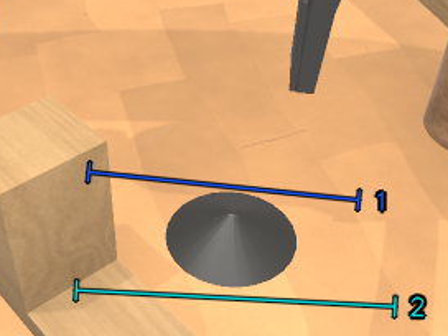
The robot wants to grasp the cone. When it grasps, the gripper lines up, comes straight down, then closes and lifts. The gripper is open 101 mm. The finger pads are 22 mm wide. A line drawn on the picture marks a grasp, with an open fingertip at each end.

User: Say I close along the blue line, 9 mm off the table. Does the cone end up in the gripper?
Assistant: No
